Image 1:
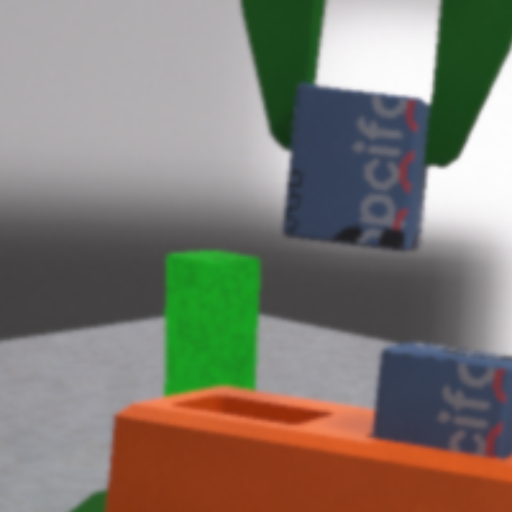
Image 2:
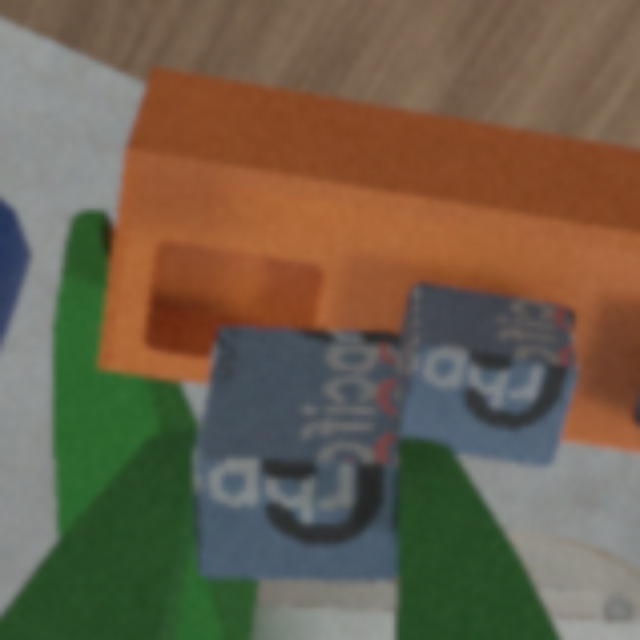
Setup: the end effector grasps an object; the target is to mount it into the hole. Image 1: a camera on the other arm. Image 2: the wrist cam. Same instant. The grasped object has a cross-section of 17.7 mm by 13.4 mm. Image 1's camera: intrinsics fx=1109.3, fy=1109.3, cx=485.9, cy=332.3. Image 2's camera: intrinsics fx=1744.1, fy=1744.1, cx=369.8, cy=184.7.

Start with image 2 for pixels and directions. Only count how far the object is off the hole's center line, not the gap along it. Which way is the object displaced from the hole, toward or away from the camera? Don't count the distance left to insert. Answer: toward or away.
toward

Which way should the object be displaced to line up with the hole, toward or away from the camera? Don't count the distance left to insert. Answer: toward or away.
away

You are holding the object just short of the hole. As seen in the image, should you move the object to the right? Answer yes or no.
No

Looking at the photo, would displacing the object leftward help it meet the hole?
Yes

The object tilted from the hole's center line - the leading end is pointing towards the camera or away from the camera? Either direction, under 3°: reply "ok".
ok

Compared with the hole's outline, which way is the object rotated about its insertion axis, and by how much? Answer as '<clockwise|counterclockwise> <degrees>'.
counterclockwise 9

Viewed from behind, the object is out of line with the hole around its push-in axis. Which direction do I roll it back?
Clockwise

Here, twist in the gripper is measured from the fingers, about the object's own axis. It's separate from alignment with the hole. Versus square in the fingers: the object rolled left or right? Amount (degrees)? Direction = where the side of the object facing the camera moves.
0°
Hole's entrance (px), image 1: (254, 409)
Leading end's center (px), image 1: (353, 243)
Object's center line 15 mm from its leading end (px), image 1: (364, 138)
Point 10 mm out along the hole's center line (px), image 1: (261, 338)
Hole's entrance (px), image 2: (232, 308)
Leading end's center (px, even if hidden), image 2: (308, 382)
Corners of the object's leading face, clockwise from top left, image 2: (221, 327), (395, 332), (392, 435), (224, 431)
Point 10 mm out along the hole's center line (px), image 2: (223, 357)
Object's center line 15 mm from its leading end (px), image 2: (299, 480)
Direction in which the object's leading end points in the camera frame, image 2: [0.02, -0.49, 0.87]
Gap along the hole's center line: 24 mm
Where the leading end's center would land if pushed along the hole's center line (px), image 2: (321, 256)
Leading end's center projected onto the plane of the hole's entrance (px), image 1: (334, 411)

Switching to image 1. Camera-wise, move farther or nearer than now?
Nearer

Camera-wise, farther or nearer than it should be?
Farther
